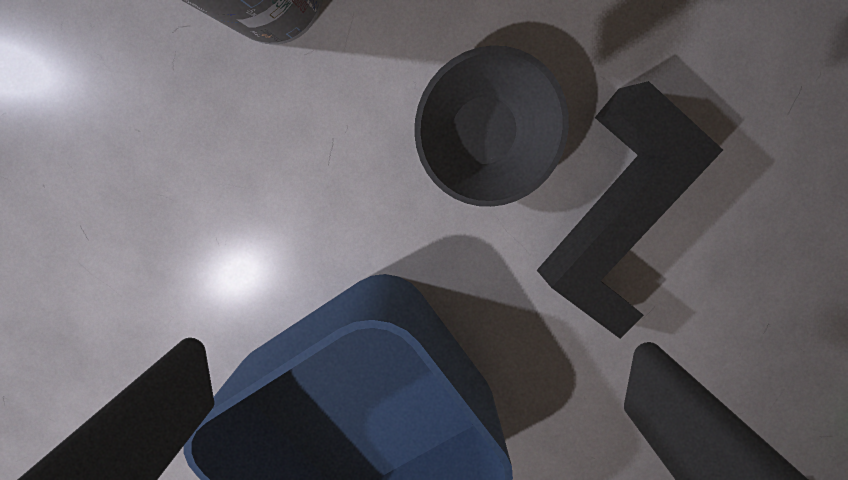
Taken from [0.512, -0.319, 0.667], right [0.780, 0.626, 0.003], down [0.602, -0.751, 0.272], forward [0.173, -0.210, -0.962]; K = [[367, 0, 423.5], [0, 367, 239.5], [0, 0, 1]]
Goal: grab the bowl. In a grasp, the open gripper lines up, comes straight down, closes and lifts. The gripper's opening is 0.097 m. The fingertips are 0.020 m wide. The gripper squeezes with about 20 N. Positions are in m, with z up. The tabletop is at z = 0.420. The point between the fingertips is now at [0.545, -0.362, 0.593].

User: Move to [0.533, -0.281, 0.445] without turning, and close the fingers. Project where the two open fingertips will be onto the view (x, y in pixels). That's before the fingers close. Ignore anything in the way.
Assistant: [408, 104] and [578, 106]

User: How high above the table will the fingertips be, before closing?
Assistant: 0.025 m

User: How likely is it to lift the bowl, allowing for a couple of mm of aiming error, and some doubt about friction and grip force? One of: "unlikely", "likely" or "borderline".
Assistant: likely
